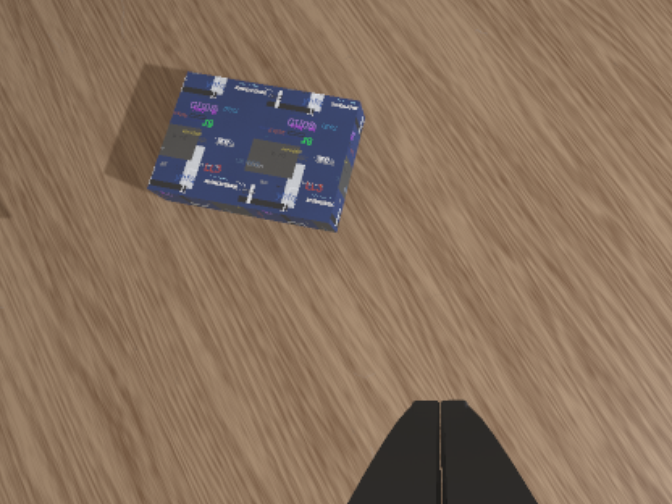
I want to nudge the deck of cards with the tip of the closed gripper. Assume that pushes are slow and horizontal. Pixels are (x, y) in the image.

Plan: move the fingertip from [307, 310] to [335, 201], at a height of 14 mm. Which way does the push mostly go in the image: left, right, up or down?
up

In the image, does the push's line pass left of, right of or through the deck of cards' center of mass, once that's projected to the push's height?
Right of it

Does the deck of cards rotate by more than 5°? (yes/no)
yes
